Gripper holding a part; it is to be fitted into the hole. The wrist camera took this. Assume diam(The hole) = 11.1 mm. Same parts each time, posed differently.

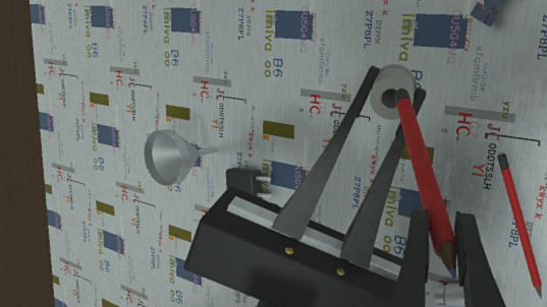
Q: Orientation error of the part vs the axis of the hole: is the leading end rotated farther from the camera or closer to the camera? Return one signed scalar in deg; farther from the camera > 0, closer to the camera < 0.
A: -6

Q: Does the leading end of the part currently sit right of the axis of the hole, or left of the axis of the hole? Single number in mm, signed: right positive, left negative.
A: 4.7

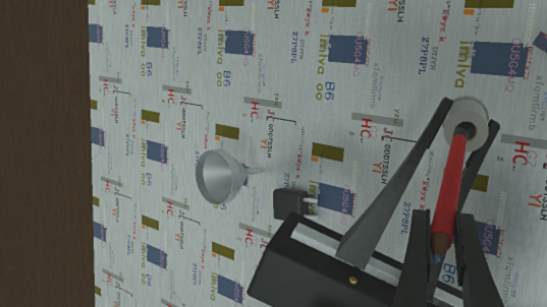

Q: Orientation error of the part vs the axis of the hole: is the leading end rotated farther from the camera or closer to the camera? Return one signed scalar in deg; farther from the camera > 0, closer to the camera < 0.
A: 3

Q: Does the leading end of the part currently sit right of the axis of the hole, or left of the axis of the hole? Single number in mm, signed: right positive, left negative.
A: -2.9

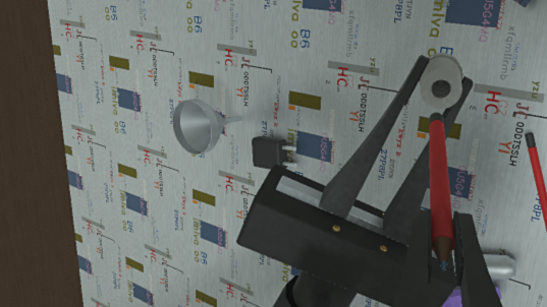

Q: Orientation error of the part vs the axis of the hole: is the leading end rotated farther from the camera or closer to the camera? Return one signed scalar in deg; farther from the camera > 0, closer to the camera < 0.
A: 5

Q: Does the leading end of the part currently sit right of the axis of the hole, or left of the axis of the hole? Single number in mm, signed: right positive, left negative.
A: -3.1

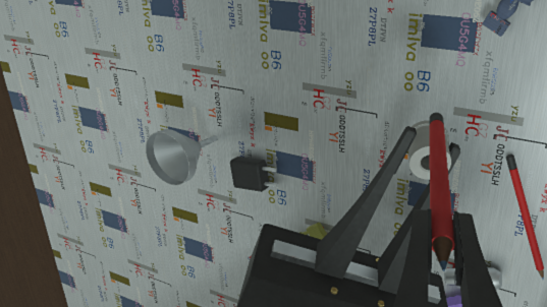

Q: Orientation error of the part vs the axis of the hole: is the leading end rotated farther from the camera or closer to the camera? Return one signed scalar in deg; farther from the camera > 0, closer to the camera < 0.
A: 12

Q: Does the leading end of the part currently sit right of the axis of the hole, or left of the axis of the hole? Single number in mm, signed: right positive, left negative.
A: 7.0

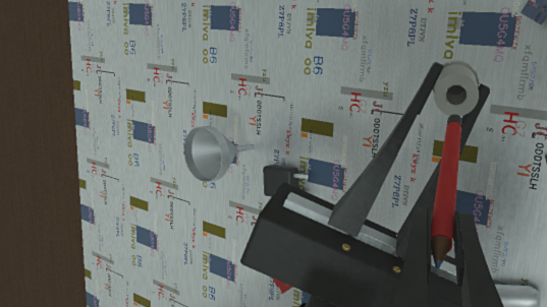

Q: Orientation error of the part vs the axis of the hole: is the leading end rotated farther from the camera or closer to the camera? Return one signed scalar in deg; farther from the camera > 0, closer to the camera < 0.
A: 1

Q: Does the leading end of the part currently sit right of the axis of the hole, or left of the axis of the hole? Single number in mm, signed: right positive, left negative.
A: -1.8

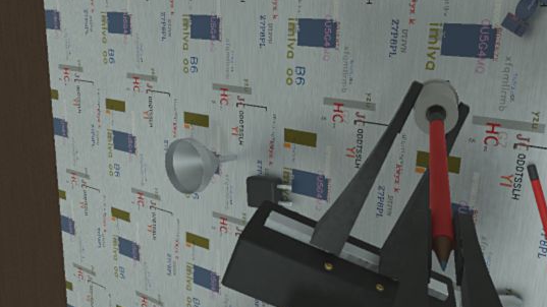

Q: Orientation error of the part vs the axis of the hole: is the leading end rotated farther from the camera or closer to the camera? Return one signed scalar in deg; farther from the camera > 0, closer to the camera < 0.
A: 0

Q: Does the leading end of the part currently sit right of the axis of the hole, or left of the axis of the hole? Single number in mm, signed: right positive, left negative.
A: 0.0

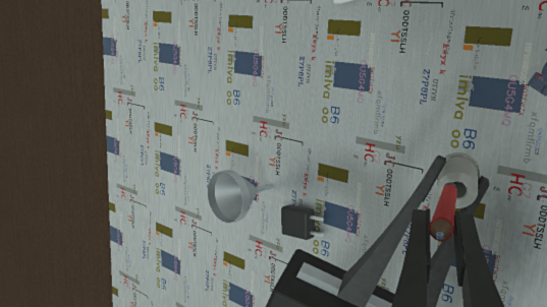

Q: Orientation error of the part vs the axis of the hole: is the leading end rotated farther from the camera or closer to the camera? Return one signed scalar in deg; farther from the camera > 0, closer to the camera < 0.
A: 22

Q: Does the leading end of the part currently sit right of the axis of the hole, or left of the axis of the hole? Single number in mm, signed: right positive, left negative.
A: -3.8

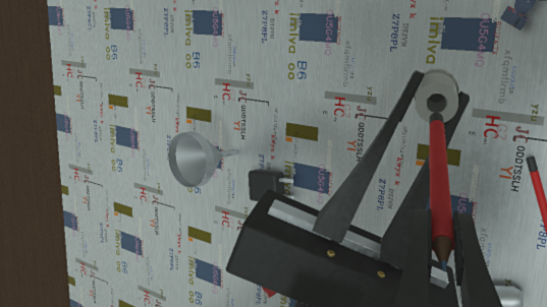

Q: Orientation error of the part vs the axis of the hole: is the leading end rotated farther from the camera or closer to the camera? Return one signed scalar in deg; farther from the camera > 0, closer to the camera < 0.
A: 0

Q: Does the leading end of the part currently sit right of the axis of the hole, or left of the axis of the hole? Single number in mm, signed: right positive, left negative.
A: -0.6
